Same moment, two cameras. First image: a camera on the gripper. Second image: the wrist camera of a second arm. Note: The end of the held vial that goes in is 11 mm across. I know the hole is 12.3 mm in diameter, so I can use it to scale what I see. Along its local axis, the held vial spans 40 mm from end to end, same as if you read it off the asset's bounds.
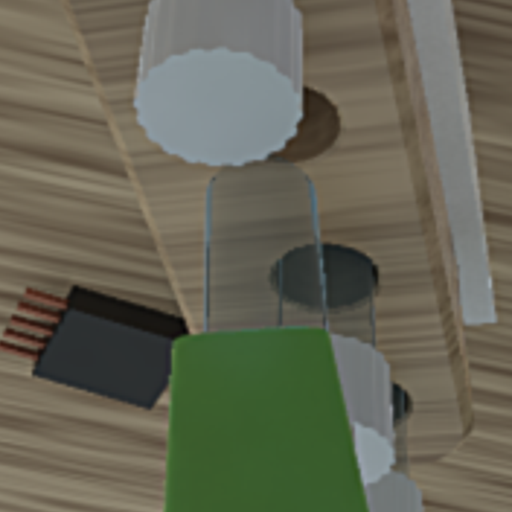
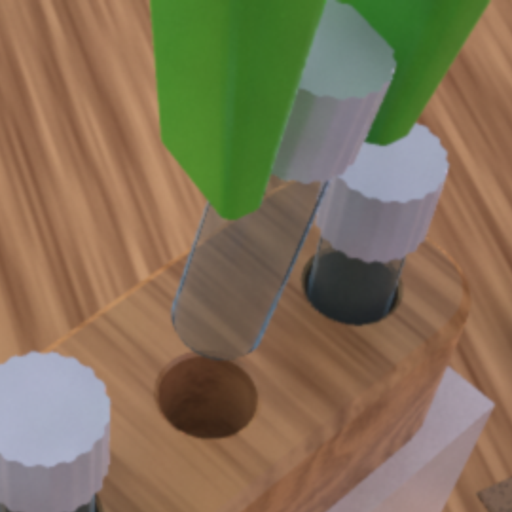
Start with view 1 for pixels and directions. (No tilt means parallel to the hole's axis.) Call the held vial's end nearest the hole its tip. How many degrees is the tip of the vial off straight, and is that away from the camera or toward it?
8°, away from the camera
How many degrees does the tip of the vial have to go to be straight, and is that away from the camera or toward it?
8°, toward the camera
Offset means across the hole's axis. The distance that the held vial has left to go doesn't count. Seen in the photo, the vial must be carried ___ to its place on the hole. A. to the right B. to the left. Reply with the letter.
A
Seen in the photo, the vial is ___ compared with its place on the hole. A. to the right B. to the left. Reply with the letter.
B
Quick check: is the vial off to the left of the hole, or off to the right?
It's off to the left.
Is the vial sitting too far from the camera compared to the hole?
No
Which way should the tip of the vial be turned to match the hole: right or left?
Right
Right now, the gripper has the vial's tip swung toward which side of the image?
Left
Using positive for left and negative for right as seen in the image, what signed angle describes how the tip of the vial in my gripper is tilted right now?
3°
